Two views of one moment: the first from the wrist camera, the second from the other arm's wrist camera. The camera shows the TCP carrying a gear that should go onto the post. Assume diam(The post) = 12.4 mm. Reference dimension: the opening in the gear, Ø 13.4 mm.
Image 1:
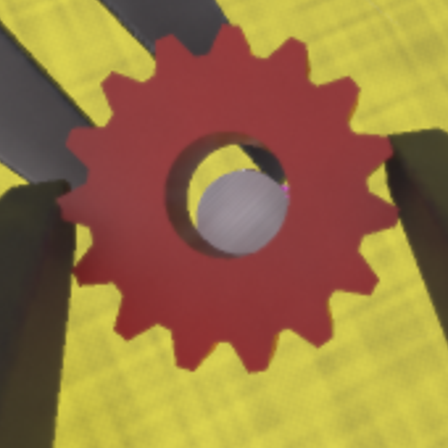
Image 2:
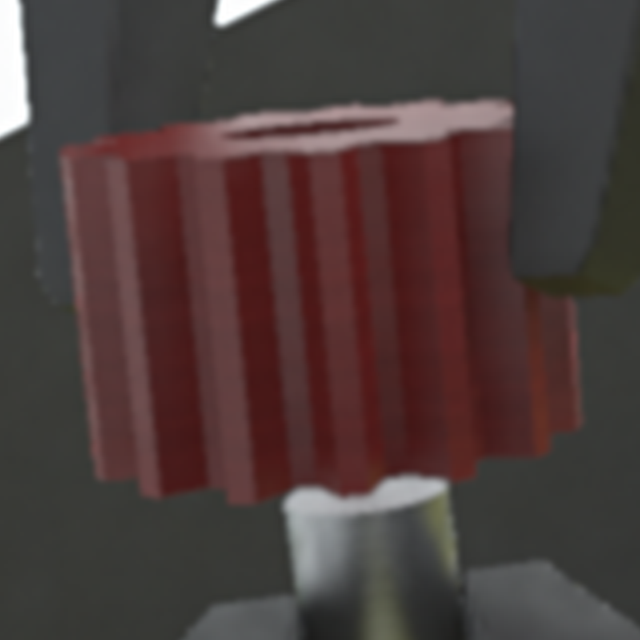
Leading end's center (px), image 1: (241, 198)
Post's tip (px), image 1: (244, 219)
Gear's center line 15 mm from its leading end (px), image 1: (232, 196)
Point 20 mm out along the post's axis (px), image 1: (240, 218)
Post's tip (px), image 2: (366, 492)
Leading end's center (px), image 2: (338, 434)
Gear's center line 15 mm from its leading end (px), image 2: (320, 236)
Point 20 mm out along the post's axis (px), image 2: (333, 233)
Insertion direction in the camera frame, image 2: [0.12, 0.99, 0.11]
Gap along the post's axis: 5.2 mm
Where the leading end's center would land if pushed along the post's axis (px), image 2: (346, 500)
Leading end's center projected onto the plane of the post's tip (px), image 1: (242, 199)
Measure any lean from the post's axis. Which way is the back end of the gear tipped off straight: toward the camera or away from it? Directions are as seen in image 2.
The back end is tipped toward the camera.
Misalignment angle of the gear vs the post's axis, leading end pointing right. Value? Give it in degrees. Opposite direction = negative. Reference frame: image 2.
-2.1
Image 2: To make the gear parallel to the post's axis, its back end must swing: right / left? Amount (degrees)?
Left, 2.1°
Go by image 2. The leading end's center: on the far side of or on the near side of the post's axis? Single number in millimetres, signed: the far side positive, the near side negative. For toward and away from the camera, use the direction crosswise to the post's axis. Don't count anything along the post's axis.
-1.9
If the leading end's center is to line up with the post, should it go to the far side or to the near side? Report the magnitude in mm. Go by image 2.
Far side, 1.9 mm
